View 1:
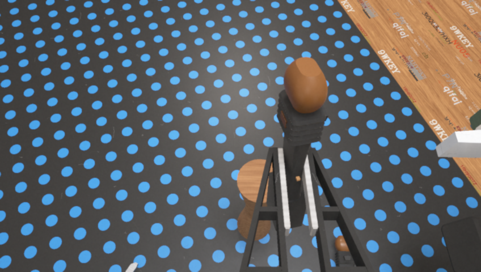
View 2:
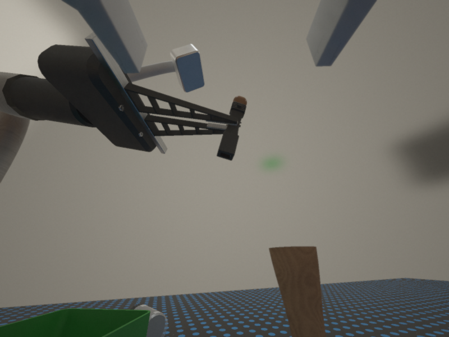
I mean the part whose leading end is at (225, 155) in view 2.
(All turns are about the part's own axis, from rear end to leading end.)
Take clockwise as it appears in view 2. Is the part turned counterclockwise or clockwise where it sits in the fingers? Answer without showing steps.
clockwise
